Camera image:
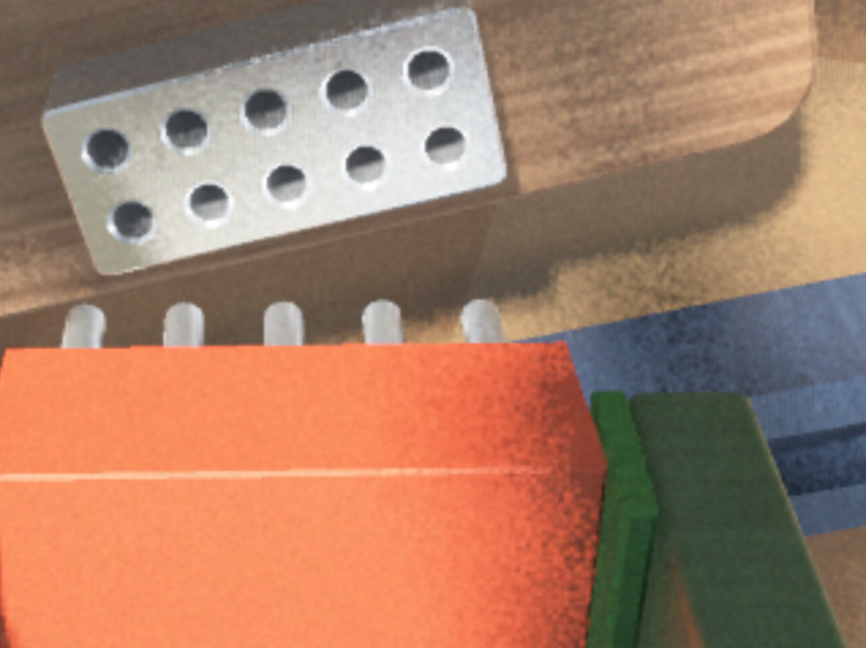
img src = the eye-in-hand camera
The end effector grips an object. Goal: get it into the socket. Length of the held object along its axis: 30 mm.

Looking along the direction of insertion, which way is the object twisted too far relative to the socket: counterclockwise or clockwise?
clockwise

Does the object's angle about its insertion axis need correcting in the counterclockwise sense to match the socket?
Yes.

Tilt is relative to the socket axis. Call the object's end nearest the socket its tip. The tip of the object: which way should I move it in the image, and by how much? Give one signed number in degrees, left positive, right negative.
-2°

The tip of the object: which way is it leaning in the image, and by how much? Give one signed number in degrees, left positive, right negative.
2°

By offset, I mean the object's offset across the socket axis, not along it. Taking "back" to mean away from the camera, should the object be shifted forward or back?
forward

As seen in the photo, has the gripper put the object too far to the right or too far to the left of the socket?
It has put it too far to the right.

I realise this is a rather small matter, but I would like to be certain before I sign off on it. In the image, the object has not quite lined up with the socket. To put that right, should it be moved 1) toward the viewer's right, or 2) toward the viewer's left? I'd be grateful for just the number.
2

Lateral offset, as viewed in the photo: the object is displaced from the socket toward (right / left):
Right

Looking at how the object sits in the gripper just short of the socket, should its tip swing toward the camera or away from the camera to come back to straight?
Its tip should swing 3° toward the camera.

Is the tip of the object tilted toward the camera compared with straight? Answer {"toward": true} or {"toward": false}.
{"toward": false}

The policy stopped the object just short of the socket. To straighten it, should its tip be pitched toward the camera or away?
Its tip should be pitched toward the camera.
